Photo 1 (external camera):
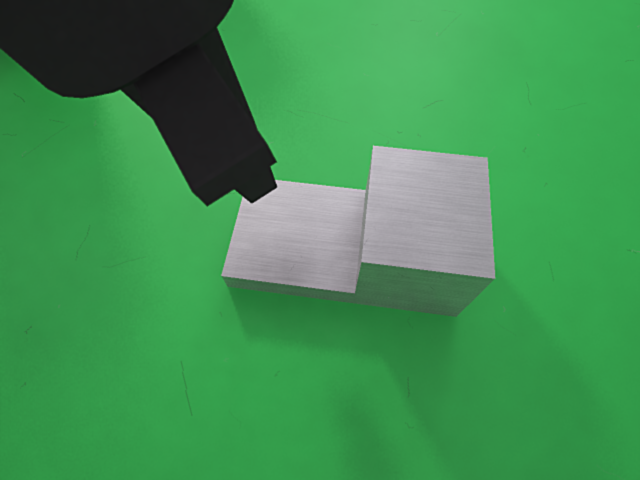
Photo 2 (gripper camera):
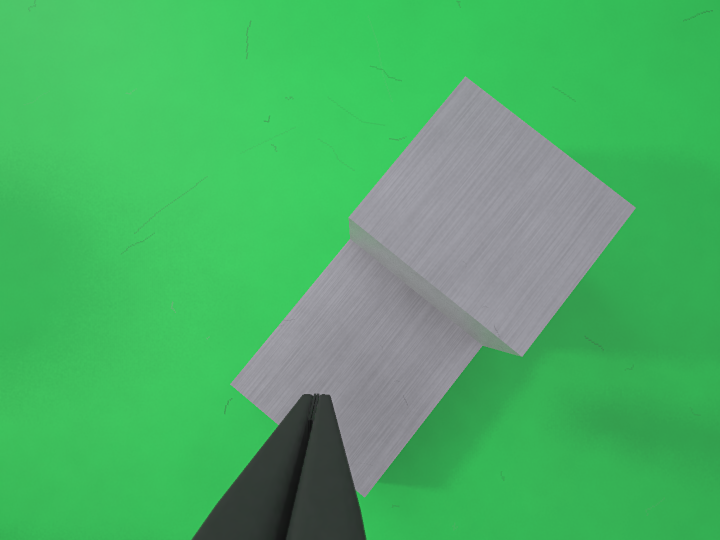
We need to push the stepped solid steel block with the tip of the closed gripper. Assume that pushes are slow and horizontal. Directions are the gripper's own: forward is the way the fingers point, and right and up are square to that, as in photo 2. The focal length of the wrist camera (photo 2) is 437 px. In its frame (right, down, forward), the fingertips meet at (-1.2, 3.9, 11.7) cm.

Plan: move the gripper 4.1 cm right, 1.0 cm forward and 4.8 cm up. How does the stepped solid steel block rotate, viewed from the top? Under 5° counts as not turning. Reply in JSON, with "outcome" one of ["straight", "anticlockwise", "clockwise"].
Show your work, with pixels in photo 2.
The push goes from (316, 416) to (465, 237).
In photo 2, it goes mostly up.
The center of mass is at (437, 267). Projected to the push's height, it's at (452, 258).
The push's line passes through the center of mass.
Pushing up, through the center of mass, slides it with almost no turn.
Answer: {"outcome": "straight"}

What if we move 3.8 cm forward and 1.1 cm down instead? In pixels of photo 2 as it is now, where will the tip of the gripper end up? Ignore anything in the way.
(325, 397)
